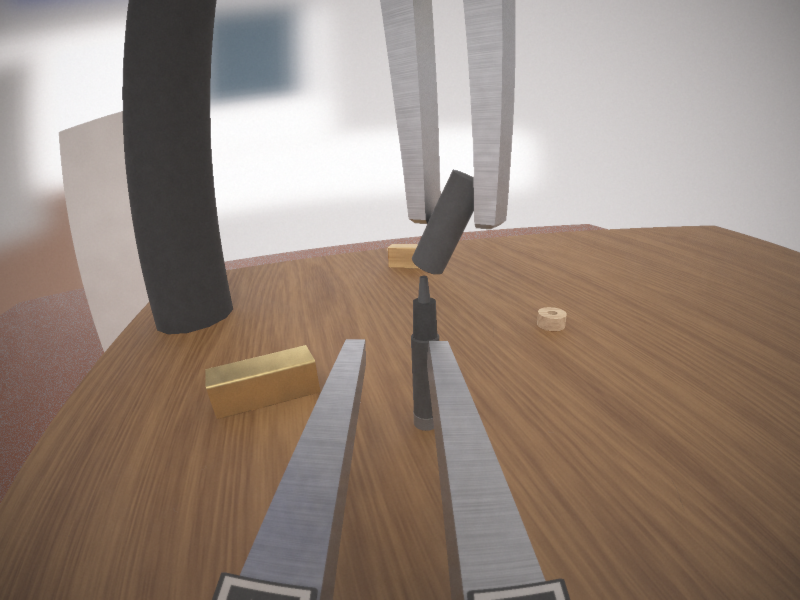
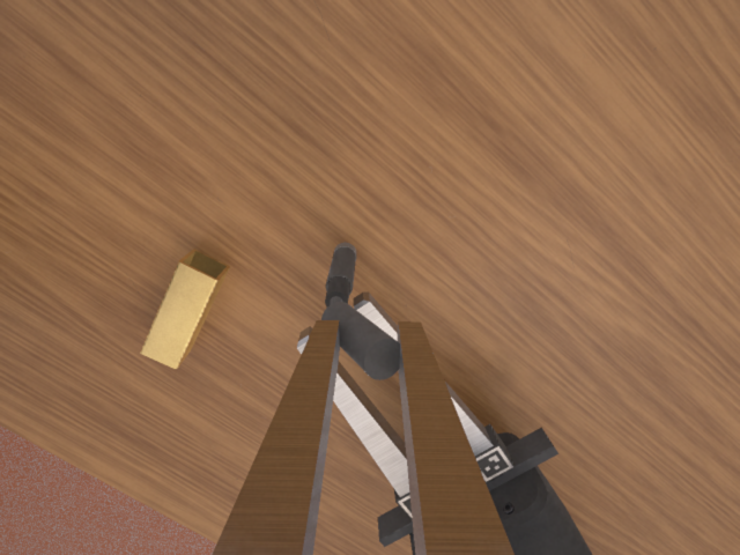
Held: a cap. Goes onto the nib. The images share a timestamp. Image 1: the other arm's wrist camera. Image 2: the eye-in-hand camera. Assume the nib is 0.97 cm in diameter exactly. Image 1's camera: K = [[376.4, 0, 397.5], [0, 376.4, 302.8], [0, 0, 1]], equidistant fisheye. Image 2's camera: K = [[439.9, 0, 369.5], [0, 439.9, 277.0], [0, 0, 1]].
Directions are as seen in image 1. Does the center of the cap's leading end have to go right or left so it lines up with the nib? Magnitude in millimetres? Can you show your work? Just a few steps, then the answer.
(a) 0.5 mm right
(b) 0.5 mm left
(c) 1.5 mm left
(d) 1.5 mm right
Leading end at x=427, y=265, nib at x=423, y=276
Gap along the axis ≈ 4.6 mm
Pushed straight on, it lands at x=427, y=277
Its miss has a component of 4.0 px right
Scale that way ≈ 2.71 px/mm
Offset = 4.0 / 2.71 = 1.5 mm
So: c

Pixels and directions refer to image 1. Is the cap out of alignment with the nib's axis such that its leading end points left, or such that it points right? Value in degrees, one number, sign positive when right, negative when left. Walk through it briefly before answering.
Leading end at x=427, y=265
30 mm back along its center line: x=462, y=191
If it were straight, that would be at x=424, y=182
The difference has a component of 37.2 px right
At about 2.93 px/mm, that's 37.2 / 2.93 = 12.7 mm
Its rear end leans asin(12.7 / 30) = 25° that way, so its leading end points left
So: -25

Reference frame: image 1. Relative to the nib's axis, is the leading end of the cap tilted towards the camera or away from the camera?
Away

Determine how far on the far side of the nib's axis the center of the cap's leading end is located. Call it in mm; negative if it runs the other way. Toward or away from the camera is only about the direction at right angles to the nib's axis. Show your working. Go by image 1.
Image 1: leading end at x=427, y=265, nib at x=423, y=276
Image 2: leading end at x=337, y=318, nib at x=334, y=313
Let g be the gap along the axis, d the offset away from image 1's camera, and s the offset to the right in image 1
s ≈ 1.5 mm
In image 1 it looks 4.2 mm out along the axis: 0.95 g + 0.3 d = 4.2
In image 2 it looks 1.7 mm out along the axis: 0.45 g - 0.67 d - 0.59 s = 1.7
Solving: g = 4.7 mm, d = -0.7 mm
So: -0.7
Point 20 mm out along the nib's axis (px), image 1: x=421, y=223
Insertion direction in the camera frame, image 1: [0.05, 0.93, 0.37]
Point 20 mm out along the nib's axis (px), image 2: x=329, y=340
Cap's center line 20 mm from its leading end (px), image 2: x=361, y=339
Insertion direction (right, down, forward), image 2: [0.01, -0.37, 0.93]
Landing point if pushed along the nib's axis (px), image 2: x=338, y=312

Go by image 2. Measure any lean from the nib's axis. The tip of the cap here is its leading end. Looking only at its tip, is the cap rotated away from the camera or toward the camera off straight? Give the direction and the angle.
Away from the camera, 11°
